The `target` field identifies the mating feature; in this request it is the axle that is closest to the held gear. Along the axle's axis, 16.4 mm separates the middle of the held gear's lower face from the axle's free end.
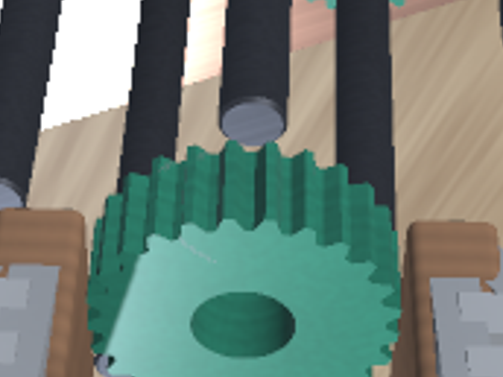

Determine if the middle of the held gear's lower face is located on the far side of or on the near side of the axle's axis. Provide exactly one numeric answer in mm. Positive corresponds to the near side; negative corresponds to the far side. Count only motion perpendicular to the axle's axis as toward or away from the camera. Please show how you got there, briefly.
Leading end at (245, 247), axle at (252, 124)
Gap along the axis ≈ 16.4 mm
Pushed straight on, it lands at (253, 98)
Its miss has a component of 26.5 px to the near side
Scale that way ≈ 8.39 px/mm
Offset = 26.5 / 8.39 = 3.2 mm
Answer: 3.2

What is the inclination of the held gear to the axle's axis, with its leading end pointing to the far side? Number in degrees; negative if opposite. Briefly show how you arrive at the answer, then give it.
Leading end at (245, 247)
10 mm back along its center line: (242, 351)
If it were straight, that would be at (239, 351)
The difference has a component of 0.2 px to the near side
At about 8.56 px/mm, that's 0.2 / 8.56 = 0.0 mm
Its rear end leans asin(0.0 / 10) = 0° that way
Answer: 0

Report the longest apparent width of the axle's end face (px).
71 px

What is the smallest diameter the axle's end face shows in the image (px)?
50 px

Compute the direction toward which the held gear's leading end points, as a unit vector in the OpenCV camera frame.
[0.02, -0.65, 0.76]

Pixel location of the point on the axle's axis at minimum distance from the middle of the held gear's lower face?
(244, 273)

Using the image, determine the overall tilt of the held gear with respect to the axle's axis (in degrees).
1°
